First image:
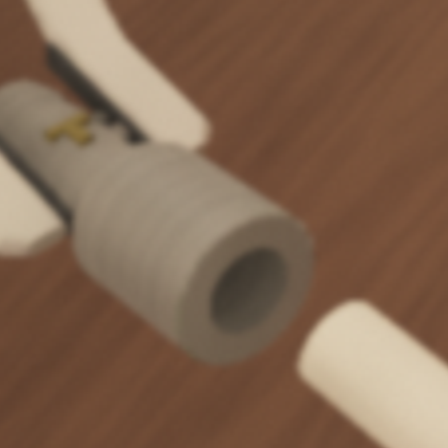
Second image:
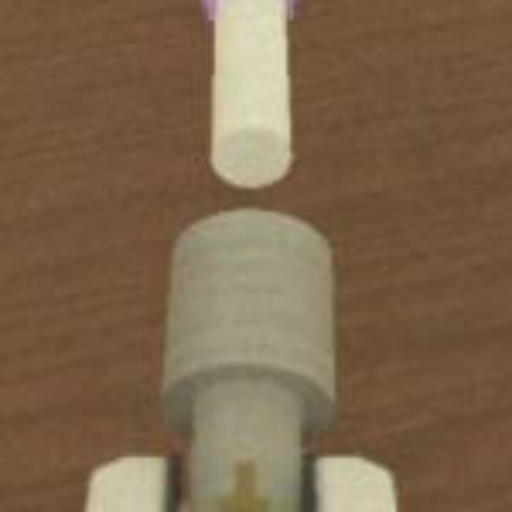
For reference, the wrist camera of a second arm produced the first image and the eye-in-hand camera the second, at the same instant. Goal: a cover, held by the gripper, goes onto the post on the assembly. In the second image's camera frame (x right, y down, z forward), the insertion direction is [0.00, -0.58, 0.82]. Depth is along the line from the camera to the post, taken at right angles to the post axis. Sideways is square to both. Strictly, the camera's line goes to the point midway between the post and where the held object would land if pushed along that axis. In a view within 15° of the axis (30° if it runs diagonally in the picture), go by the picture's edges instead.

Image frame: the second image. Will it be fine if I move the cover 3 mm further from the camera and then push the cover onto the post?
Not yet. That move goes the wrong way. Tilt the cover's rear end 8.6° nearer to the camera, pivoting on its leading end. Move the cover 3 mm nearer to the camera. Then guide it straight on.
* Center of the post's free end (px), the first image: [336, 341]
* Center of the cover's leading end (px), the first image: [249, 291]
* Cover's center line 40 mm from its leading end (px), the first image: [43, 141]
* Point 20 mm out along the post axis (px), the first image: [204, 234]
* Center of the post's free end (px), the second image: [251, 157]
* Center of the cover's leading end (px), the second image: [252, 257]
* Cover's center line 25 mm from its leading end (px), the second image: [246, 465]
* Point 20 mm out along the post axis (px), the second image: [252, 282]
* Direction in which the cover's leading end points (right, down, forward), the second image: [0.03, -0.69, 0.72]
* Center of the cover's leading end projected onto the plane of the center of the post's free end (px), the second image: [251, 178]
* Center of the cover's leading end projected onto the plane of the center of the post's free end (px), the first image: [336, 362]
